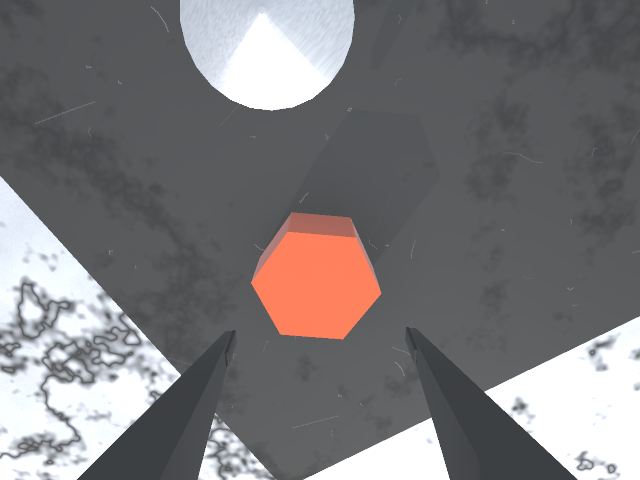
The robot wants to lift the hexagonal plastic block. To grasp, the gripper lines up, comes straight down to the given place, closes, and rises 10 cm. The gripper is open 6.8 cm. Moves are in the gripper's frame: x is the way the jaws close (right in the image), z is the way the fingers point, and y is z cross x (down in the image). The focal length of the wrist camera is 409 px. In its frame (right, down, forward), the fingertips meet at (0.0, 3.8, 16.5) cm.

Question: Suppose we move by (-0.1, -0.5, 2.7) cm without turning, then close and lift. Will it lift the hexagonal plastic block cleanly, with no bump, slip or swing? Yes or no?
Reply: No

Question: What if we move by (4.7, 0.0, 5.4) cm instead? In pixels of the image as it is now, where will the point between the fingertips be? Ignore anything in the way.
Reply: (409, 276)

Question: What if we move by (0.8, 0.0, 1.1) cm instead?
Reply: (339, 320)

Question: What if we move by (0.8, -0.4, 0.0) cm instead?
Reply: (341, 325)

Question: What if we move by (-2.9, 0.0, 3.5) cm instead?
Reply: (260, 295)

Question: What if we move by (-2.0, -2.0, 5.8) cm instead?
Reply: (281, 239)

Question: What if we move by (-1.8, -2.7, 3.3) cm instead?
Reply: (279, 245)

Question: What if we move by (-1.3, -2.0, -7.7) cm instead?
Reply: (260, 457)

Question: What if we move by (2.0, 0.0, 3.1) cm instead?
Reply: (362, 297)
